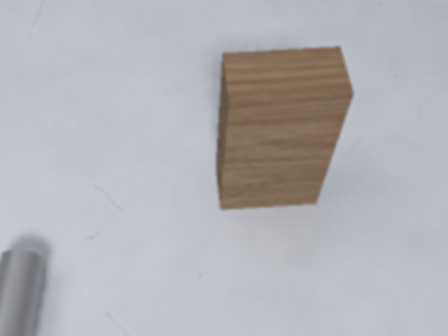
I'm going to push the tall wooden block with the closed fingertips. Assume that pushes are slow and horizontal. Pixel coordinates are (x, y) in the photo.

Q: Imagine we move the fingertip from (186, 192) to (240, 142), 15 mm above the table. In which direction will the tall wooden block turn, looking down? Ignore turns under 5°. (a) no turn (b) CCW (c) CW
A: c
